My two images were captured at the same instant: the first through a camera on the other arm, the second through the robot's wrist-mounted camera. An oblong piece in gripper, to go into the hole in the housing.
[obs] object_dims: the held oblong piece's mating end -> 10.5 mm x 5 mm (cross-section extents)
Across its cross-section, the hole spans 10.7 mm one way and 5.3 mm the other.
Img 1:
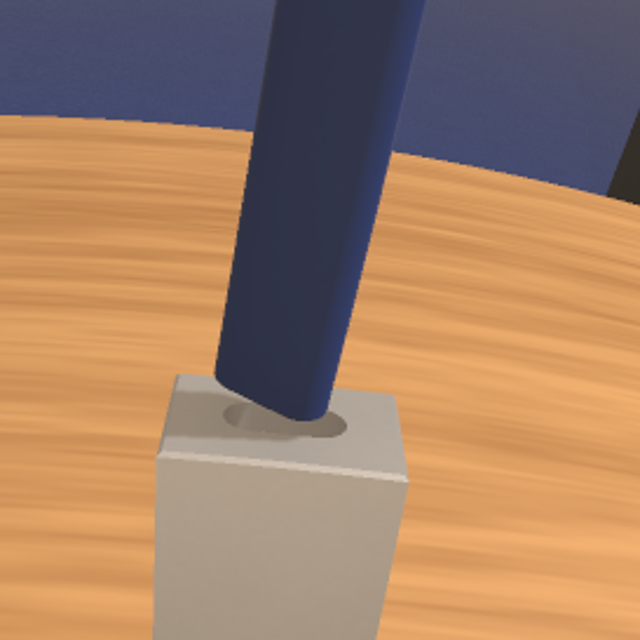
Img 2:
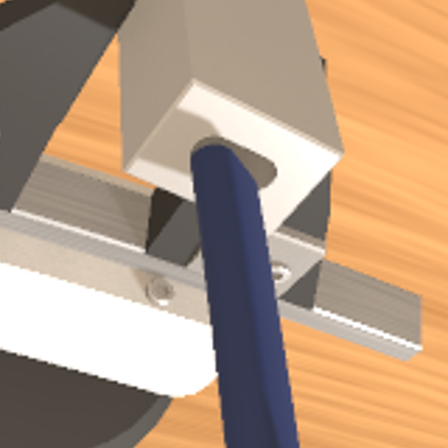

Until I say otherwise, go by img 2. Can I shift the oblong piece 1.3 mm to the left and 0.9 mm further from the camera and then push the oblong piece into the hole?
No. That move goes the wrong way. Tilt the oblong piece's back end 8° nearer to the camera, pivoting on its tip. Twist it 29° anticlockwise, as seen from its back end. Move the oblong piece 1.3 mm to the right and 0.9 mm further from the camera. Then guide it straight in.
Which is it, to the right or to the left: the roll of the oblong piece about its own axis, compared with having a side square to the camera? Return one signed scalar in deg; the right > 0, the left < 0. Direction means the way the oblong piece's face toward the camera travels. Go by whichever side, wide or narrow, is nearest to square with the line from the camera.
-22
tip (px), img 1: (269, 393)
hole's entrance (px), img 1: (285, 419)
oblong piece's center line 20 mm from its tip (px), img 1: (314, 177)
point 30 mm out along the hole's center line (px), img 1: (317, 73)
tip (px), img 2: (223, 172)
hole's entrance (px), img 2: (234, 163)
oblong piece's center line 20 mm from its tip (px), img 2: (244, 312)
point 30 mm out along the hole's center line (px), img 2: (259, 355)
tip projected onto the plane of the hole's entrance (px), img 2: (222, 158)
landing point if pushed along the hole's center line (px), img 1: (267, 418)
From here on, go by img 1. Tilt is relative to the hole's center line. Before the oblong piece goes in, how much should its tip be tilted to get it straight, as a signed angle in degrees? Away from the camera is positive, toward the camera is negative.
-5°
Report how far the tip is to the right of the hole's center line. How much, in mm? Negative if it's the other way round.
-1.6
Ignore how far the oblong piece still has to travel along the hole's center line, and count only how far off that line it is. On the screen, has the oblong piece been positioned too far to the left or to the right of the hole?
It has been positioned too far to the left.
